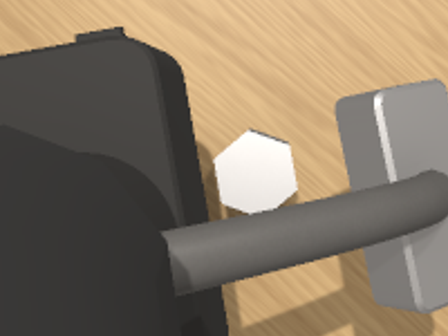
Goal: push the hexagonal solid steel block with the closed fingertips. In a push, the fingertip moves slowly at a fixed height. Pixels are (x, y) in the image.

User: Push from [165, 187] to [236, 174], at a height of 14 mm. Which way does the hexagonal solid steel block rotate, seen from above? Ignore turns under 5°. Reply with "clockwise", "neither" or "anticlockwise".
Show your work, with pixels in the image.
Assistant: In the image, it goes mostly right.
The center of mass is at [256, 171].
The push's line passes through the center of mass.
Pushing right, through the center of mass, slides it with almost no turn.
Answer: neither
